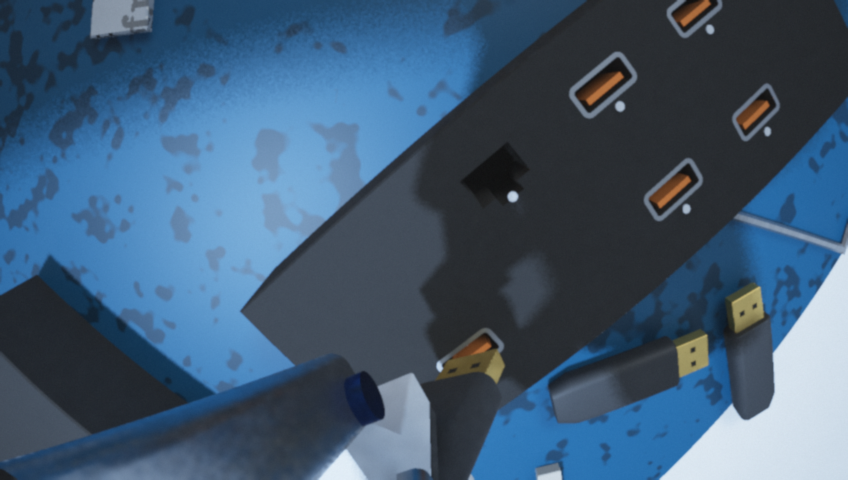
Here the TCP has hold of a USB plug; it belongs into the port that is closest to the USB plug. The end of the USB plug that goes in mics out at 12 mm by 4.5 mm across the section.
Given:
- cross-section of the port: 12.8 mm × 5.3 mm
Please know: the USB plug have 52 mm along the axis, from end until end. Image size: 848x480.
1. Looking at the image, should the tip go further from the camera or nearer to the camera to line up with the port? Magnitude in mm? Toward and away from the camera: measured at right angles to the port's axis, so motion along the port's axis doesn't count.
further, 0.4 mm
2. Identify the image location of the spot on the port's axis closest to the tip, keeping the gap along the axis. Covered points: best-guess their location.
(471, 365)
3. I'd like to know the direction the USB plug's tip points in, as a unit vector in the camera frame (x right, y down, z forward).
[0.37, -0.30, 0.88]
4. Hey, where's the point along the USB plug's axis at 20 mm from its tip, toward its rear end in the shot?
(444, 419)
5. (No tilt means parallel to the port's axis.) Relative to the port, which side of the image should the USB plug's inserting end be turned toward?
Left
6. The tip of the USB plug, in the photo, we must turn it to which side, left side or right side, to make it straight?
left
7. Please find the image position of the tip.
(475, 363)
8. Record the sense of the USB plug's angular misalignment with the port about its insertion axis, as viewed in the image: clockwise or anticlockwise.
clockwise
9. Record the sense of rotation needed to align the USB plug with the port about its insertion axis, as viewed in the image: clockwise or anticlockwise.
anticlockwise
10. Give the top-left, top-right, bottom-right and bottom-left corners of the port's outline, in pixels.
(440, 365), (485, 331), (500, 347), (455, 380)
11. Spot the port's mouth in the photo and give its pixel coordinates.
(470, 356)
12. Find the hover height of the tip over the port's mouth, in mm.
3.8 mm
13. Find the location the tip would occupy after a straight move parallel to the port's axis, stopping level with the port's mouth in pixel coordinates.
(473, 354)
